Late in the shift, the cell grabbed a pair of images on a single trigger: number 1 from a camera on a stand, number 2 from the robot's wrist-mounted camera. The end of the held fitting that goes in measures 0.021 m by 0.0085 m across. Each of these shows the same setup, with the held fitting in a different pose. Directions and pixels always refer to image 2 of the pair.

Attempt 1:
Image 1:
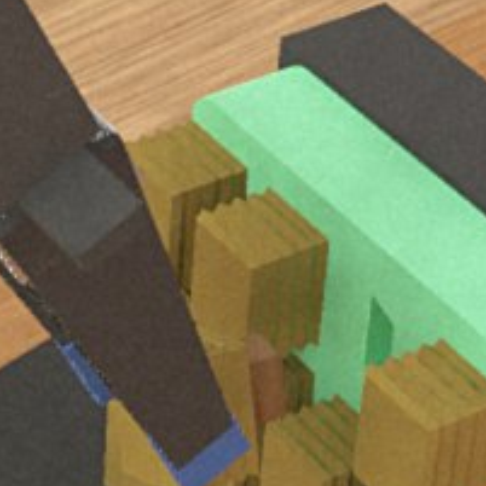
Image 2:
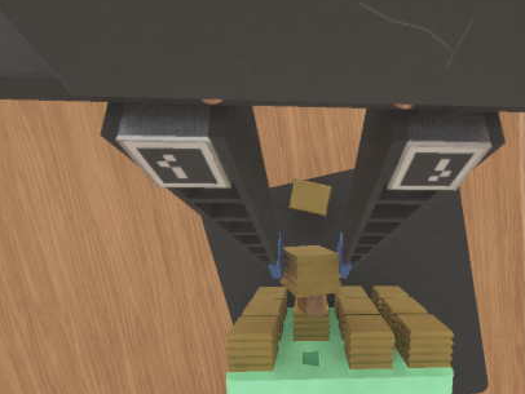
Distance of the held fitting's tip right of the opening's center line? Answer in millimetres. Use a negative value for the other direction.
-1.3

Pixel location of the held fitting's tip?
[309, 310]

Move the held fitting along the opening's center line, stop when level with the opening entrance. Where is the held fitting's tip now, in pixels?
[309, 358]

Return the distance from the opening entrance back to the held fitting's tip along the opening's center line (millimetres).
29.5 mm

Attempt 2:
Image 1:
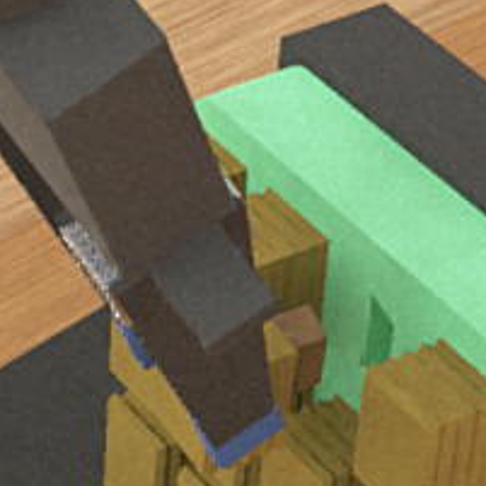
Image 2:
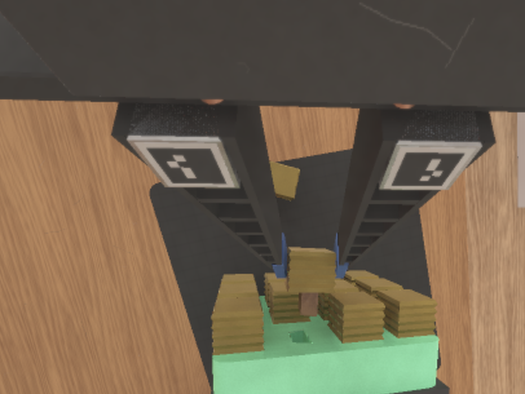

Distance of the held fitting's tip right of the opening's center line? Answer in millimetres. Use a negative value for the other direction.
+4.2

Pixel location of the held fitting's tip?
[306, 311]

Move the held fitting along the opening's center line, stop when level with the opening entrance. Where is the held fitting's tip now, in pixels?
[306, 336]

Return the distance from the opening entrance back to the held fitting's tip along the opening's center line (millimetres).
14.5 mm

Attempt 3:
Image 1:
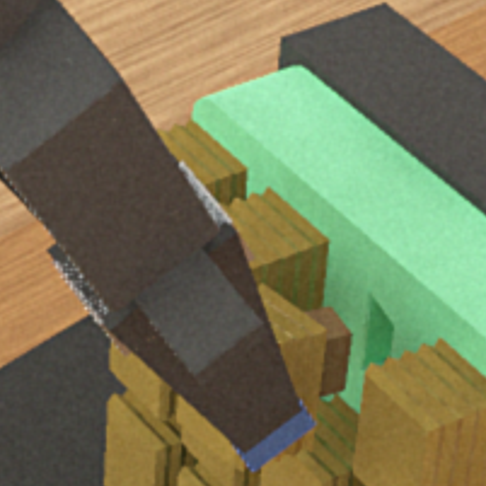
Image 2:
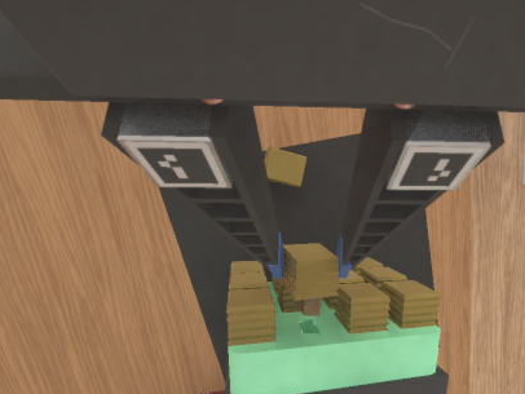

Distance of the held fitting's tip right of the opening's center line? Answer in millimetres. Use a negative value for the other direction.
-1.1

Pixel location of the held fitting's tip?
[306, 308]

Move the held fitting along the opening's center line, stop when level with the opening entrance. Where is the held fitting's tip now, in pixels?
[306, 328]

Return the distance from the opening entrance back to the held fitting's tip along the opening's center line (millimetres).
12.2 mm
